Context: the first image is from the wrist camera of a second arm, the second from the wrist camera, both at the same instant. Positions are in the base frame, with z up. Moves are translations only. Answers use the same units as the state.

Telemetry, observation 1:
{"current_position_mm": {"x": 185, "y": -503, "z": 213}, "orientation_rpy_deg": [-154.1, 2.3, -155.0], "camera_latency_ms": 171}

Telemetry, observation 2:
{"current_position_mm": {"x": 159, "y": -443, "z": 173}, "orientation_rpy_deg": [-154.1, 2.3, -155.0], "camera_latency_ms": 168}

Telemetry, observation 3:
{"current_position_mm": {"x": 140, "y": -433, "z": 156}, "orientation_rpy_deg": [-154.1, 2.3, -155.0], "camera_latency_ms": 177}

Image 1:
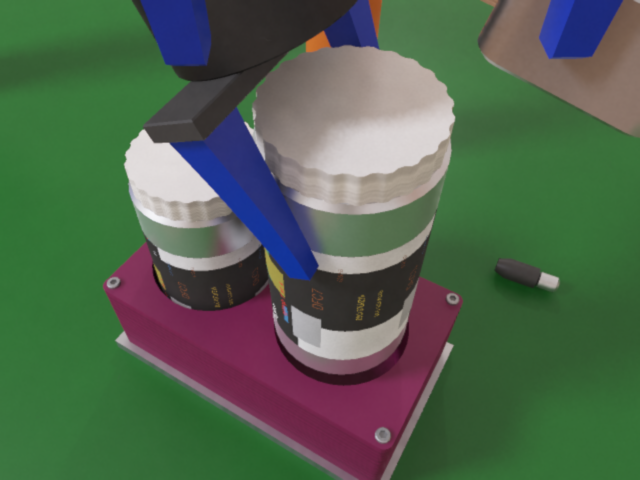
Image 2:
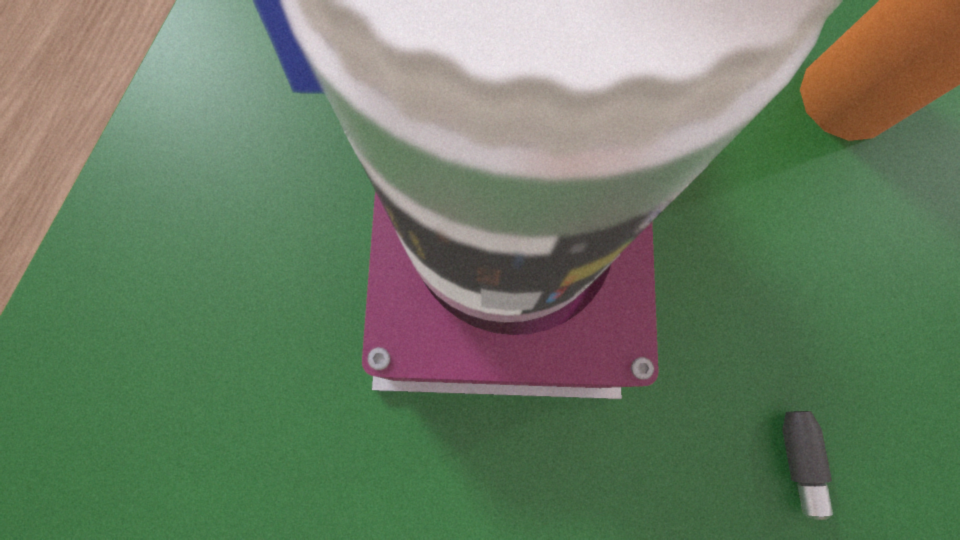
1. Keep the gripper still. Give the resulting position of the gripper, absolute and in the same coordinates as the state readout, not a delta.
{"x": 140, "y": -433, "z": 156}
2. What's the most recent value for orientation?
[-154.1, 2.3, -155.0]
